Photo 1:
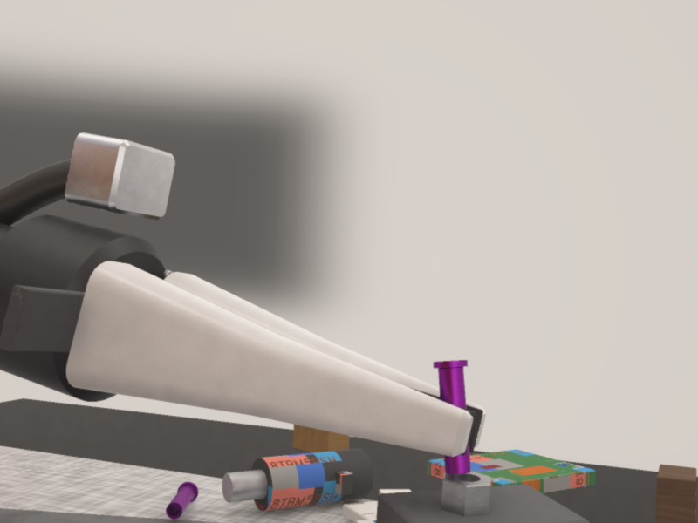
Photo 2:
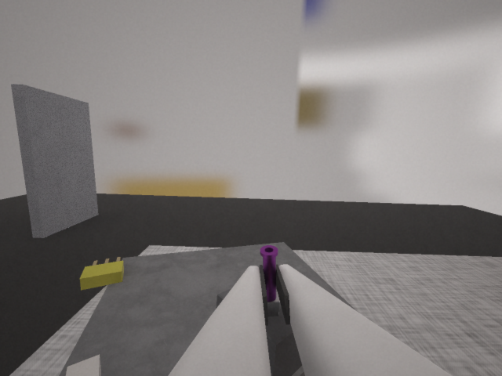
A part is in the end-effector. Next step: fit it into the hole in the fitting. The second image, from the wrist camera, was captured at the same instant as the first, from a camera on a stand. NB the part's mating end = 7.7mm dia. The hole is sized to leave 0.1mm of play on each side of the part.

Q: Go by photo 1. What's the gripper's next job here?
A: Tilt the part's tail end 8° right and 10° toward the camera, pivoting on its leading end. Shift the part 2.8 mm right and 0.9 mm toward the camera. Then push it straight in.
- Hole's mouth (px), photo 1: [467, 477]
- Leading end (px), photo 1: [458, 472]
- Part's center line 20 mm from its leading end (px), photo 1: [453, 404]
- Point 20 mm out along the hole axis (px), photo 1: [471, 410]
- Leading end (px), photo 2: [270, 296]
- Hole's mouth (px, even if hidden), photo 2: [269, 295]
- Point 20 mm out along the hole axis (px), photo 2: [273, 265]
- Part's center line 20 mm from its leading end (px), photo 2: [269, 269]
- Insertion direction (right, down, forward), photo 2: [-0.09, 0.99, 0.12]
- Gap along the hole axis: 1.0 mm
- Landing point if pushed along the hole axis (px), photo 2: [270, 298]
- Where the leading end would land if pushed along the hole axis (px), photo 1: [457, 475]
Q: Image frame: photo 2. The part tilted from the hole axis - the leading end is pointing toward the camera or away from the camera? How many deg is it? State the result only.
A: 11° away
